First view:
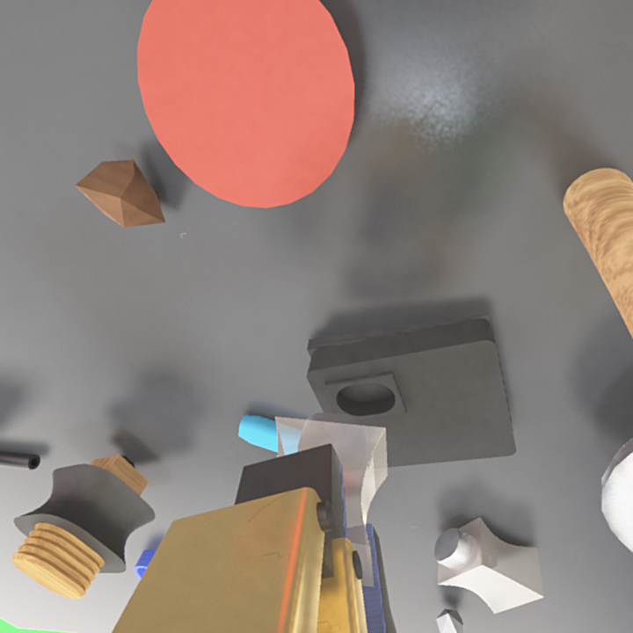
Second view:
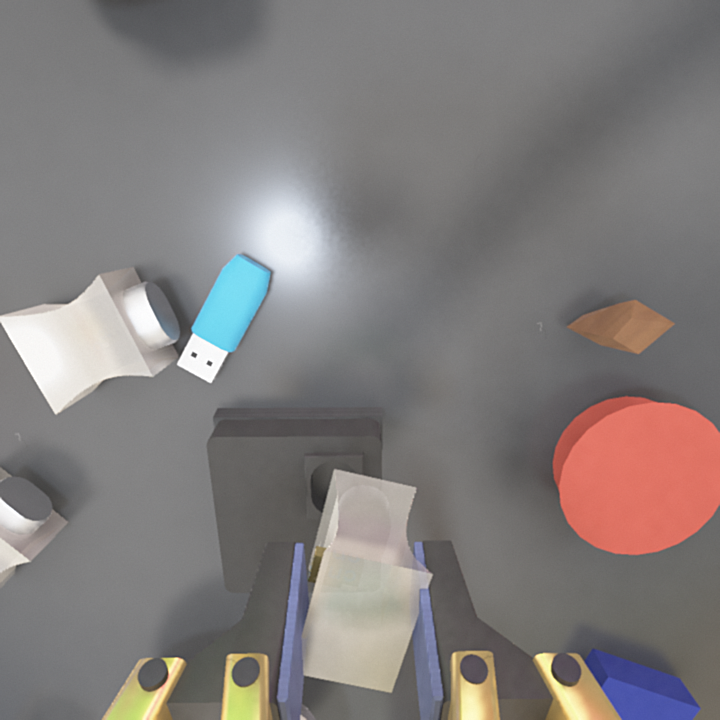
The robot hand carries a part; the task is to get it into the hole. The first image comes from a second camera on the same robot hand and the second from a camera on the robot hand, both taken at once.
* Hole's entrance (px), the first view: (365, 399)
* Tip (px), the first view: (336, 428)
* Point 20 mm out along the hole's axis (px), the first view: (360, 448)
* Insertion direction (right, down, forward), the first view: [0.16, -0.57, 0.81]
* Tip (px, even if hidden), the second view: (361, 514)
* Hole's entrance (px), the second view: (334, 489)
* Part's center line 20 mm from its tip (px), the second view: (360, 564)
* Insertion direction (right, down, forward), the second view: [0.00, -0.36, 0.93]
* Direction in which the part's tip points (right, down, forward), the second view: [0.01, -0.29, 0.96]
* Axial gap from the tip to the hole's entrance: 18.6 mm
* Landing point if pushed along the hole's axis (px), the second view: (360, 475)
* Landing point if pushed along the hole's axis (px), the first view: (343, 384)
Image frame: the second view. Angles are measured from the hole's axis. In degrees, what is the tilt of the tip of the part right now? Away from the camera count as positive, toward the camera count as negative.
+4°
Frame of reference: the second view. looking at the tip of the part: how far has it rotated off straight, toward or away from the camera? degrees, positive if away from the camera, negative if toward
+4°
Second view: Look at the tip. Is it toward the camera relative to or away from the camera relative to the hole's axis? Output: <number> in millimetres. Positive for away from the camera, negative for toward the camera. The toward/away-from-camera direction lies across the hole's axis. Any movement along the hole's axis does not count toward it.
-5.3
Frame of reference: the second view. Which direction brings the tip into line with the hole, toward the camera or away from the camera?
Away
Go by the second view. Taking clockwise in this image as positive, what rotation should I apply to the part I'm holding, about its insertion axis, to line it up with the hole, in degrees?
-14°
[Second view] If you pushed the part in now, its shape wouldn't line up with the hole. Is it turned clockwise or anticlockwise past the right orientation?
It's turned clockwise past it.
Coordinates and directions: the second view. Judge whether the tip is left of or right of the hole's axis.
Right
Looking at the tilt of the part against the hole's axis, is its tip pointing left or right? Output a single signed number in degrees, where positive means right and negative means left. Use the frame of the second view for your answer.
1
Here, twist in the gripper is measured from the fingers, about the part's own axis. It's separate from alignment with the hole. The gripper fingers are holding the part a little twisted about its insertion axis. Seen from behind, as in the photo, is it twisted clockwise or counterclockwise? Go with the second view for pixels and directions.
Clockwise
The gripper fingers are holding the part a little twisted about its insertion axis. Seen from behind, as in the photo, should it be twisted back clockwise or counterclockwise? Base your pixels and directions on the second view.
Counterclockwise
